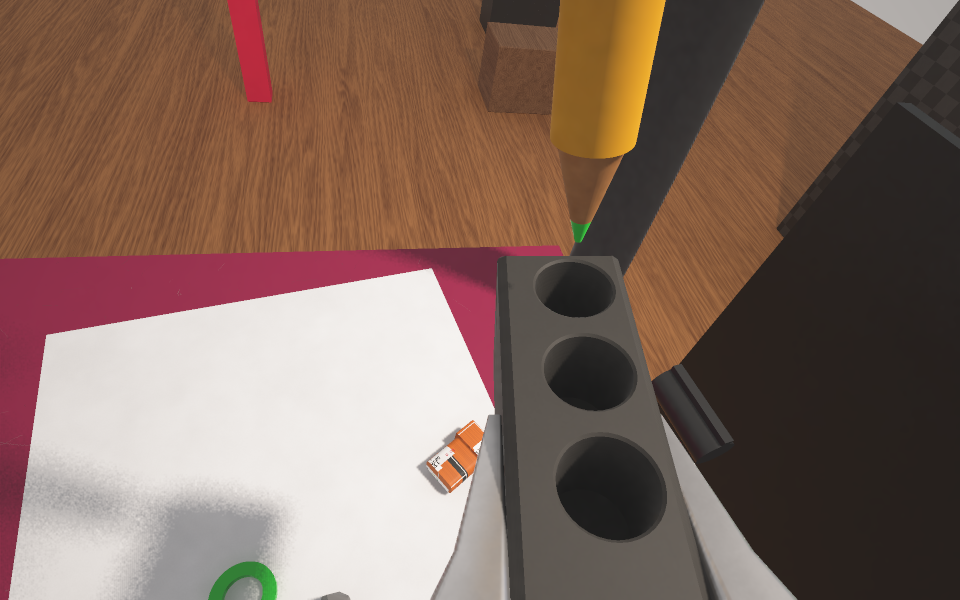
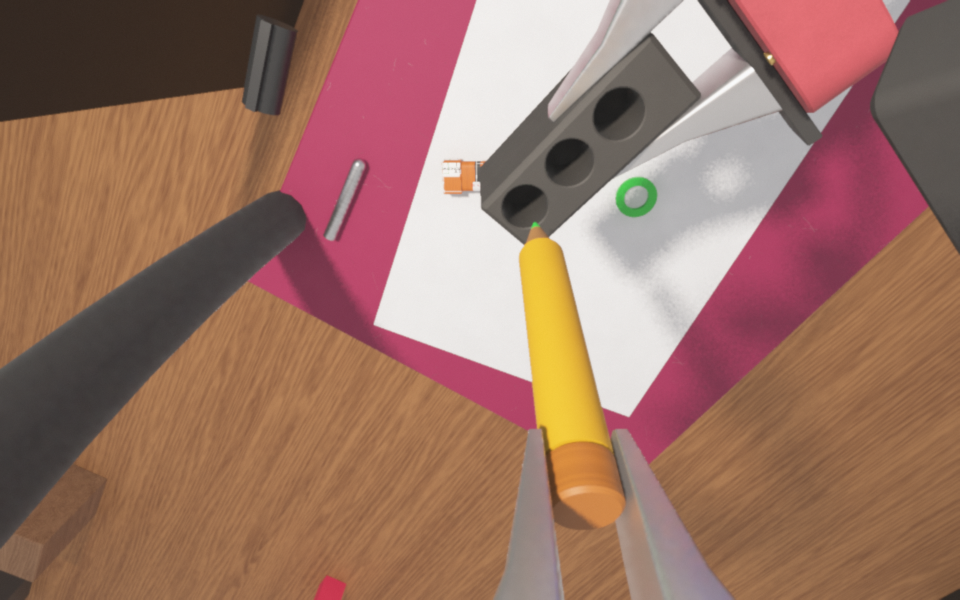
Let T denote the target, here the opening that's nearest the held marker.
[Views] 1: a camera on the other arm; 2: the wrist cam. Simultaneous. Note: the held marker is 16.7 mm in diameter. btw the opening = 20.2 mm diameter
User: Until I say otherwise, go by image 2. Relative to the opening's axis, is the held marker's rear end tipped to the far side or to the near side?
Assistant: Far side
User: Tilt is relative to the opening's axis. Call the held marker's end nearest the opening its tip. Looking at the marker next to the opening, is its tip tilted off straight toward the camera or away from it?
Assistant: Its tip is tilted off toward the camera.
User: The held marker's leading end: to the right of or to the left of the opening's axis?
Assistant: Right
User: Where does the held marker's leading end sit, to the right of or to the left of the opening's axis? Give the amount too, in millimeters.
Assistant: Right, 2.4 mm
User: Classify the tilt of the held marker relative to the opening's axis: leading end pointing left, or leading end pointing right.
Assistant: Right
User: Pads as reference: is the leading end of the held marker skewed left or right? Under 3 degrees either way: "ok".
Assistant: ok
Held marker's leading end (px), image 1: (578, 240)
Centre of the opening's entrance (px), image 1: (574, 286)
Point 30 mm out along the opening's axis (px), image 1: (593, 189)
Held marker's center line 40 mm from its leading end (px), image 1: (603, 59)
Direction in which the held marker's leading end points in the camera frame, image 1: [0.03, 0.71, 0.71]
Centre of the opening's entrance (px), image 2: (525, 207)
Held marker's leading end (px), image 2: (535, 224)
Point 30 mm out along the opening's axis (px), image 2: (532, 238)
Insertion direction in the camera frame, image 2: [-0.01, -0.57, 0.82]
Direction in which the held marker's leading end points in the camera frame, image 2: [0.00, -0.61, 0.79]
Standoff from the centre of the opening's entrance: 17.3 mm
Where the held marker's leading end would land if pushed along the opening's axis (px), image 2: (530, 207)
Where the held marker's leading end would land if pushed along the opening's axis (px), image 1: (568, 291)
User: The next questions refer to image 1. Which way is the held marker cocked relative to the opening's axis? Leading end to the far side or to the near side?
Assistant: Near side
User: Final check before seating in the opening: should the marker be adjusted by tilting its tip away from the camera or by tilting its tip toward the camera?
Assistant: It should be adjusted by tilting its tip 3° away from the camera.
